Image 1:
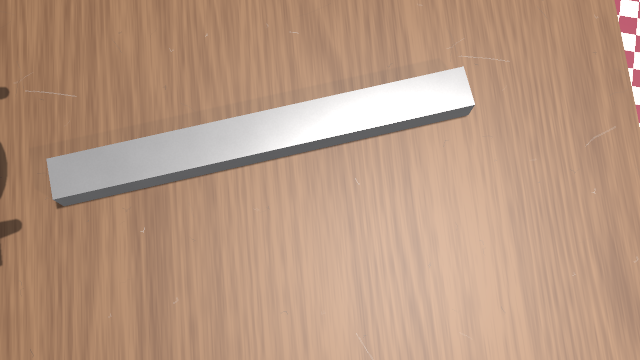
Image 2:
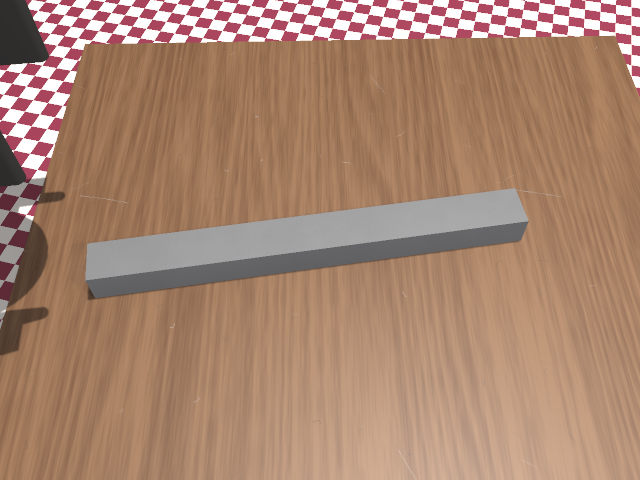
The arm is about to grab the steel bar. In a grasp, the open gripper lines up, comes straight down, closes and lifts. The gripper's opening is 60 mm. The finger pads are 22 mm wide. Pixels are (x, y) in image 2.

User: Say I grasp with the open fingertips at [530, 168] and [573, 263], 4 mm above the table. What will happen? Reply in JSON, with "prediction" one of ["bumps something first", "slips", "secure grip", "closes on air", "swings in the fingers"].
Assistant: {"prediction": "closes on air"}
